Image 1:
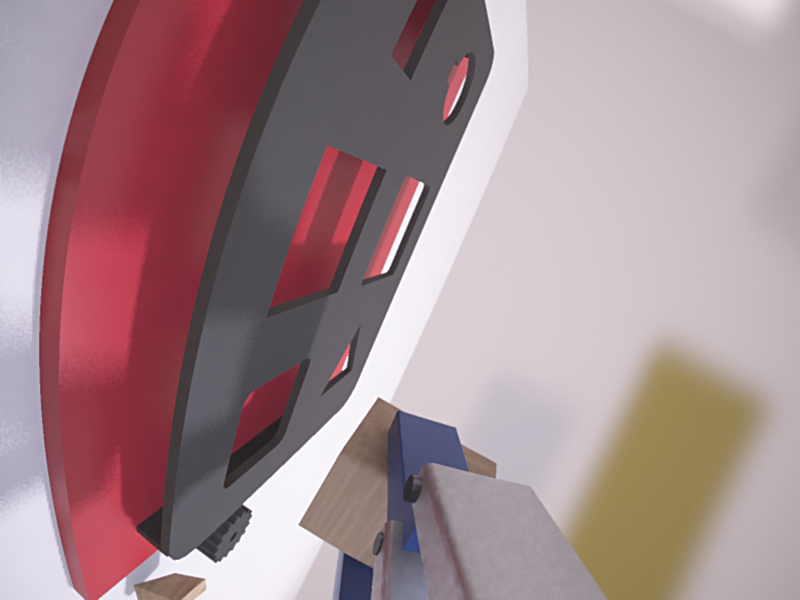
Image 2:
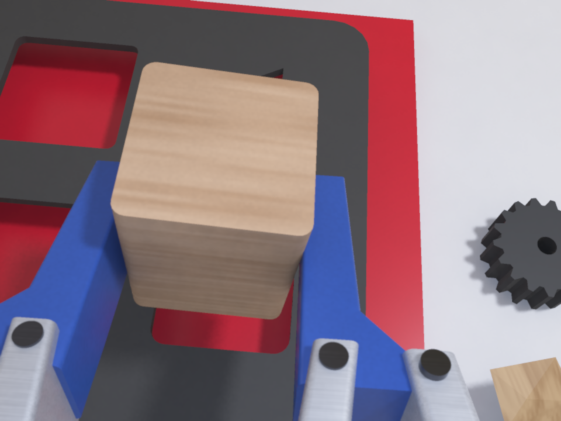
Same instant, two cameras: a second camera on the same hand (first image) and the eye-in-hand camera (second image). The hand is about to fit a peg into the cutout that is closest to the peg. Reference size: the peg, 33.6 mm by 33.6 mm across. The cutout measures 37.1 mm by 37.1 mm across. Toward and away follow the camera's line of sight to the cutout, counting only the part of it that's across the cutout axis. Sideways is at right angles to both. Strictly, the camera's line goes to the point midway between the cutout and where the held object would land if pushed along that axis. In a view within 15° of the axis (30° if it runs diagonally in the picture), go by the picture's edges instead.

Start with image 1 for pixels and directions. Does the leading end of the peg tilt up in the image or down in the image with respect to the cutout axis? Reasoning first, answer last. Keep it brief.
Leading end at [339, 460]
10 mm back along its center line: [369, 477]
If it were straight, that would be at [369, 476]
The difference has a component of 1.1 px down in the image
At about 3.41 px/mm, that's 1.1 / 3.41 = 0.3 mm
Its rear end leans asin(0.3 / 10) = 2° that way, so its leading end points up in the image
So: up
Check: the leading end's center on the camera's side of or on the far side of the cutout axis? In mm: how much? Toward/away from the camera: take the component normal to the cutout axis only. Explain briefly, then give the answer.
Image 1: leading end at [339, 460], cutout at [267, 422]
Image 2: leading end at [215, 246], cutout at [226, 282]
Let g be the gap along the axis, d the offset away from image 1's camera, and s the offset downward in image 1
s ≈ -1.4 mm
In image 1 it looks 23.0 mm out along the axis: 0.95 g + 0.31 d = 23.0
In image 2 it looks -1.6 mm across the axis (right is positive): 0.79 d + 0.61 s = -1.6
Solving: g = 24.5 mm, d = -0.9 mm
So: 0.9 mm to the camera's side
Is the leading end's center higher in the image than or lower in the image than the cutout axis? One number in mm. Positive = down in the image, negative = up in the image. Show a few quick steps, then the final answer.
Leading end at [339, 460], cutout at [267, 422]
Gap along the axis ≈ 24.5 mm
Pushed straight in, it lands at [269, 418]
Its miss has a component of 4.4 px up in the image
Scale that way ≈ 3.24 px/mm
Offset = 4.4 / 3.24 = 1.4 mm
So: -1.4
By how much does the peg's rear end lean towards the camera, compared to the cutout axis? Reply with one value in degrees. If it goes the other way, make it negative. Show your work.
If it were straight, the peg would be seen about 83° from end-on
It's seen about 88° from end-on
Its rear end leans 88 - 83 = 5° away from the camera, so its leading end points towards the camera
So: -5
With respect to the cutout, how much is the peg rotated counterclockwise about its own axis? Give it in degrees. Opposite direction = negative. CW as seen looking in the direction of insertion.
1
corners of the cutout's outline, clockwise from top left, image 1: [246, 395], [313, 354], [283, 440], [221, 493]
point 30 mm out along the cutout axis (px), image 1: [353, 473]
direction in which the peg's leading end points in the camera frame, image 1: [-0.86, -0.50, 0.11]
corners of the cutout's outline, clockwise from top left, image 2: [170, 216], [298, 227], [288, 355], [147, 342]
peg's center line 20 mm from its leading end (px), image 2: [218, 204]
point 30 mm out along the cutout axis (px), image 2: [221, 237]
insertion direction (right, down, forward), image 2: [-0.04, 0.45, 0.89]
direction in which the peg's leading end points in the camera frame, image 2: [-0.13, 0.49, 0.86]
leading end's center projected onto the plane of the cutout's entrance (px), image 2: [220, 281]
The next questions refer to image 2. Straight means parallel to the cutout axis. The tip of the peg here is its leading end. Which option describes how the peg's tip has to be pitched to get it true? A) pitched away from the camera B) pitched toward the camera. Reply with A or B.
A
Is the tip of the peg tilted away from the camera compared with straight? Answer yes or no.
no
